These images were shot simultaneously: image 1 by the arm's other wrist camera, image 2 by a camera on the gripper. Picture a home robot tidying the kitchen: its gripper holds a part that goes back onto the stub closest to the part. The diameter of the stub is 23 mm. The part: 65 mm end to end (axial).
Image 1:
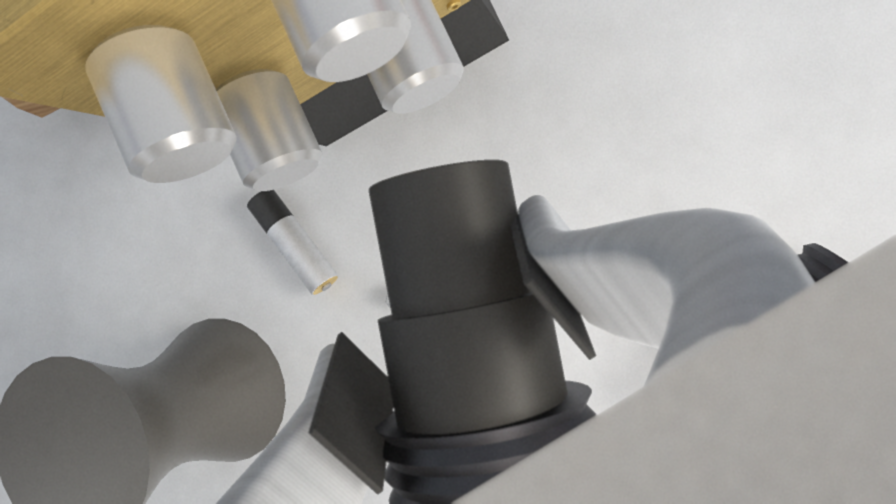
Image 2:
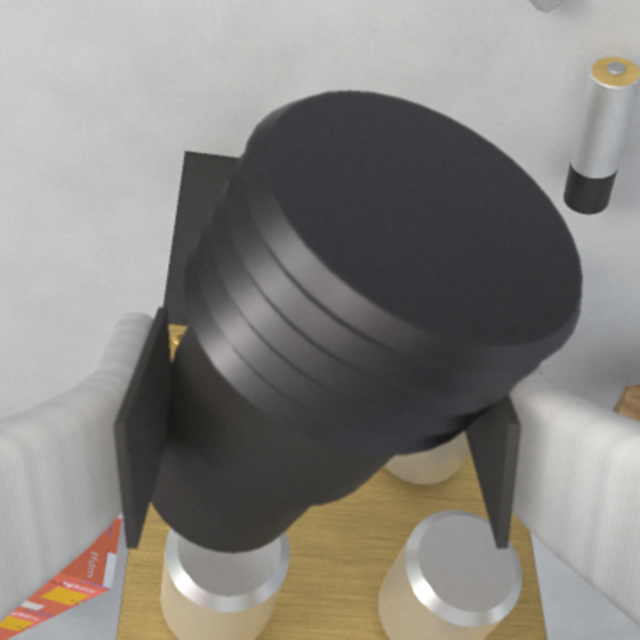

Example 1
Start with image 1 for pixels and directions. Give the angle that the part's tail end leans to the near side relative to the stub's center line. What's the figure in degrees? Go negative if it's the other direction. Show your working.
If it were straight, the part would be seen about 79° from end-on
It's seen about 82° from end-on
Its tail end leans 82 - 79 = 3° to the far side, so its leading end points to the near side
Answer: -3
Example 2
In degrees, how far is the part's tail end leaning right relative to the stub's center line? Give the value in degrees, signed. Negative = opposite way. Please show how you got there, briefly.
Leading end at (438,176)
50 mm back along its center line: (487,435)
If it were straight, that would be at (552,419)
The difference has a component of 66.4 px left
At about 5.36 px/mm, that's 66.4 / 5.36 = 12.4 mm
Its tail end leans asin(12.4 / 50) = 14° that way, so its leading end points right
Answer: -14
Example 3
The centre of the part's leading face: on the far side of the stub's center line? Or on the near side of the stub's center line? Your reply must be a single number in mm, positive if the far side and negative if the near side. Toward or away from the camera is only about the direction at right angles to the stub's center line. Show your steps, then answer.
Image 1: leading end at (438,176), stub at (361,55)
Image 2: leading end at (223,470), stub at (229,545)
Let g be the gap along the axis, d the offset away from image 1's camera, and s the offset to the right in image 1
s ≈ 3.5 mm
In image 1 it looks 25.5 mm out along the axis: 0.92 g + 0.39 d - 0.01 s = 25.5
In image 2 it looks 10.8 mm out along the axis: 0.4 g + 0.91 d + 0.09 s = 10.8
Solving: g = 28.1 mm, d = -0.8 mm
Answer: -0.8
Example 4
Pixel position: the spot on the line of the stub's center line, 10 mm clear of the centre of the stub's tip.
(382,101)
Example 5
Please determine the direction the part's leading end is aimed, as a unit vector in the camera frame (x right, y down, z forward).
[-0.19, -0.98, 0.02]
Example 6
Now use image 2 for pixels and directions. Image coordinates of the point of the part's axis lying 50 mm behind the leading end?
(367,290)
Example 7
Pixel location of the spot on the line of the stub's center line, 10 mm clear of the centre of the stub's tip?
(235,521)
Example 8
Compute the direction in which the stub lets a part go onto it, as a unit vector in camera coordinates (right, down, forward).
[-0.17, 0.63, 0.76]
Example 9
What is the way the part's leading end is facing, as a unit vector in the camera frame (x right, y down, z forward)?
[-0.41, 0.57, 0.71]
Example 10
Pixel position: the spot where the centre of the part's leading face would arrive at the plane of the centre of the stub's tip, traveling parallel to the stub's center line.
(209,543)
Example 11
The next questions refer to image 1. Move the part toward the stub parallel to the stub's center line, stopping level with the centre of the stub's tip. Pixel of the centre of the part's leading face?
(377,46)
